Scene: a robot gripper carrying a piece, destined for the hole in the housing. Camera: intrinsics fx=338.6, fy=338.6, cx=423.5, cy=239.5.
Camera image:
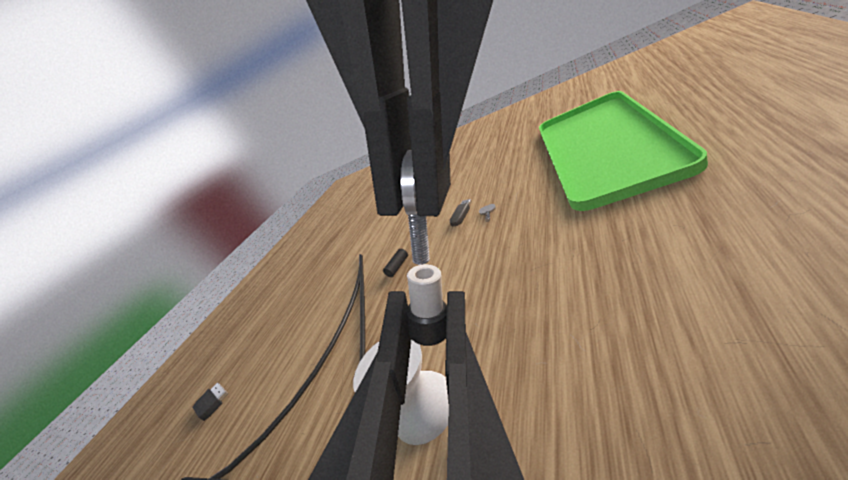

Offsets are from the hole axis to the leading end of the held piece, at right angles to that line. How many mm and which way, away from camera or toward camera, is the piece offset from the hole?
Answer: 1.2 mm toward the camera.
